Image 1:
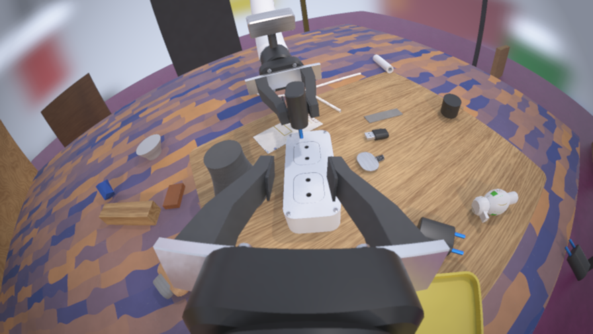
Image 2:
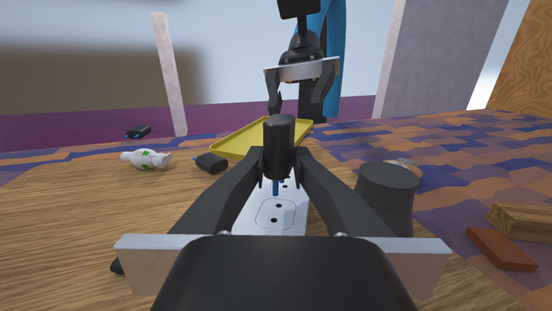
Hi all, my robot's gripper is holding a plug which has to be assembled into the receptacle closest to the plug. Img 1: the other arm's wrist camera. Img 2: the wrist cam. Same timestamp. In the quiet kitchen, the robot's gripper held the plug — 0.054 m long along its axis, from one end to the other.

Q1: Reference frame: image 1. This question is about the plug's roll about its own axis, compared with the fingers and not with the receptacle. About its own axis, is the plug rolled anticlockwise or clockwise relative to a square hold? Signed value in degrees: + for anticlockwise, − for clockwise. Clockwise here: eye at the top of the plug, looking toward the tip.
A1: -14.9
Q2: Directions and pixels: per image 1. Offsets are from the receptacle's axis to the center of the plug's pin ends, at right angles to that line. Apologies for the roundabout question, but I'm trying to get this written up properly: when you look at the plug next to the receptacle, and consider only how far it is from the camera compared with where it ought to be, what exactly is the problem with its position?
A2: It's too far from the camera
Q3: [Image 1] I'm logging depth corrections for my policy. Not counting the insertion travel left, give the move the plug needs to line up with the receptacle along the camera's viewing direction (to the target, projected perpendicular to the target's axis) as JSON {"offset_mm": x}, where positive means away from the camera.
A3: {"offset_mm": -4}
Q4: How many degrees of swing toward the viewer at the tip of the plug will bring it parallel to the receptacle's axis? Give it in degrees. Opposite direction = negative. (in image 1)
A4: 1.3
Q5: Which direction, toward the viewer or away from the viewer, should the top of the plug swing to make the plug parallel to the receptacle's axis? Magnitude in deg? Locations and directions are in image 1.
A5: 1.3° away
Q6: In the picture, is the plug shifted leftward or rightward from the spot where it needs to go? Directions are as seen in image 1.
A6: It's shifted leftward.
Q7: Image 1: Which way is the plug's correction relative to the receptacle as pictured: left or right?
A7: Right
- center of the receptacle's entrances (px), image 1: (306, 152)
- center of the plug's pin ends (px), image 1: (301, 132)
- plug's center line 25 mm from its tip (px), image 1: (298, 113)
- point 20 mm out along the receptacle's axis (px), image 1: (304, 139)
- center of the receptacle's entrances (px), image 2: (276, 212)
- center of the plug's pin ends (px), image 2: (278, 188)
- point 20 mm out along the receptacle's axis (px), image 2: (276, 192)
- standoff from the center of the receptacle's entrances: 27 mm
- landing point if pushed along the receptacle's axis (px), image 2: (278, 216)
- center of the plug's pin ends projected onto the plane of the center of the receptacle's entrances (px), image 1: (304, 150)
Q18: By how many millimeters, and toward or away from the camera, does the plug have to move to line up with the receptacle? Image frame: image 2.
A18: 4 mm away from the camera.
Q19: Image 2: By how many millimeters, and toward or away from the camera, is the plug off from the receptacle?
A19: 4 mm toward the camera.
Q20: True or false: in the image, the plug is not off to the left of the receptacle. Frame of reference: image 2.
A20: True
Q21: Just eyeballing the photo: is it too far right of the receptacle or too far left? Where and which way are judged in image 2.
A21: It's too far right.
